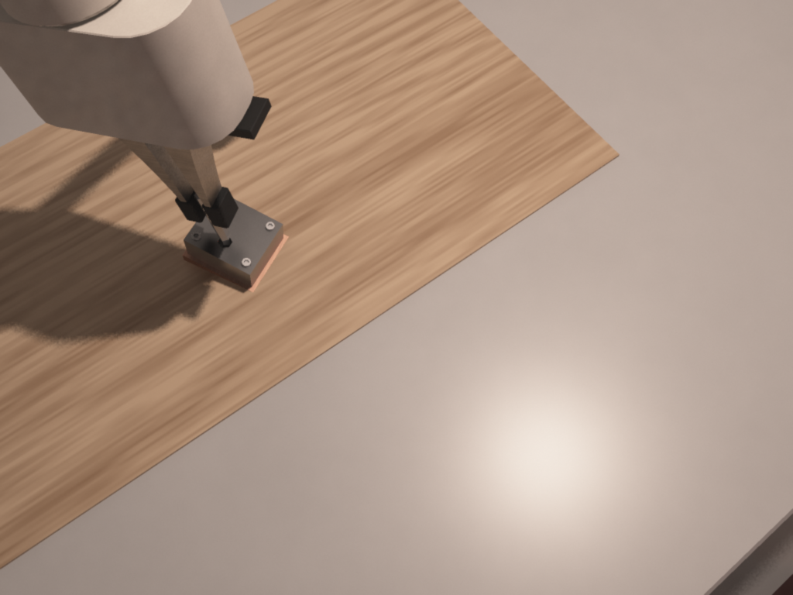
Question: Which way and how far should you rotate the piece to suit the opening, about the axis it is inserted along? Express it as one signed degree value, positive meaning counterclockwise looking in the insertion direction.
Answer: -9°
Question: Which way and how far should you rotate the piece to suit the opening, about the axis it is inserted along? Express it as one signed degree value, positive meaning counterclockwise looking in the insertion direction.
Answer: -9°
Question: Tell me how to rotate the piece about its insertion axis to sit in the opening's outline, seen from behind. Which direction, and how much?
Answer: Clockwise, 9 degrees
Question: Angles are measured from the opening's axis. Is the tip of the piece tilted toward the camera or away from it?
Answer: toward
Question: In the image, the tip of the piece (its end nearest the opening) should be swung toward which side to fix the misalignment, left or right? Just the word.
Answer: left
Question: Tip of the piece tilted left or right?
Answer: Right
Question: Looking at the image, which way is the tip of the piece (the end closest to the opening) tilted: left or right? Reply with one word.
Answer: right
